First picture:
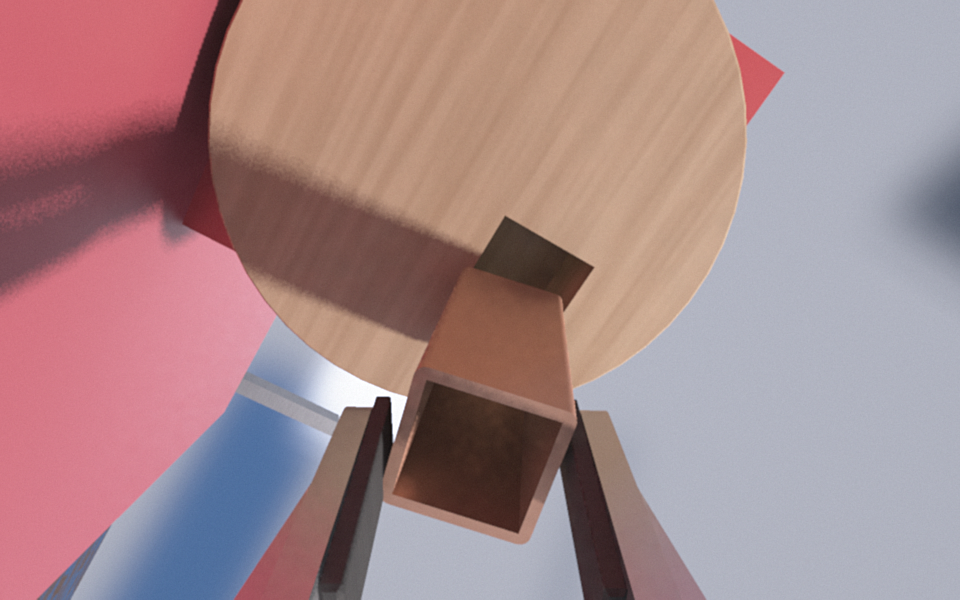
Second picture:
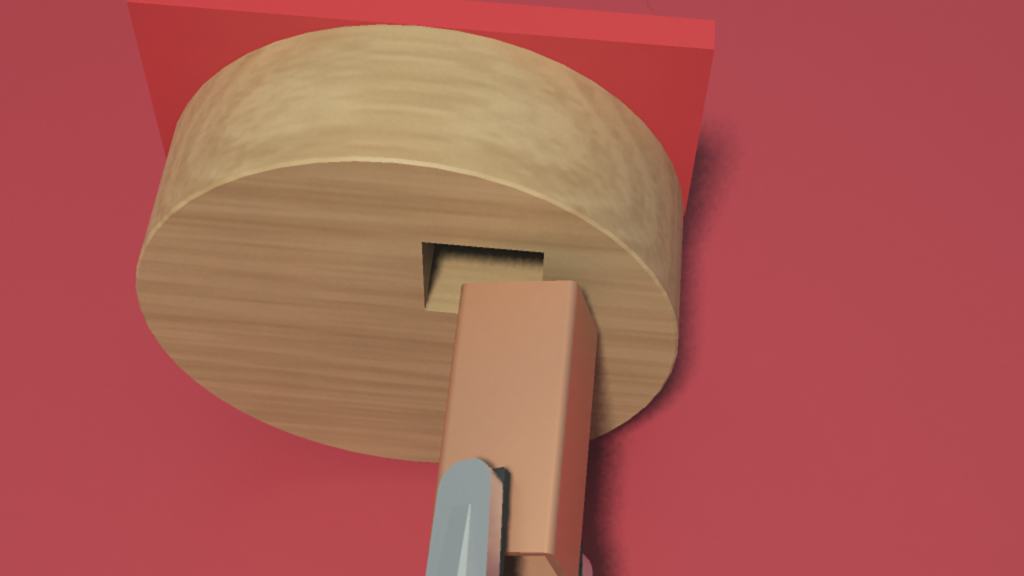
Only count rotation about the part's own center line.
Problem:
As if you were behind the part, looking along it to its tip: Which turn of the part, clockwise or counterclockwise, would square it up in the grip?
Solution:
counterclockwise

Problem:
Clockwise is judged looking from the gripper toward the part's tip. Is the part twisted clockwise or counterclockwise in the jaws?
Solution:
clockwise

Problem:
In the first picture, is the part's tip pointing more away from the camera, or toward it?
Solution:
away
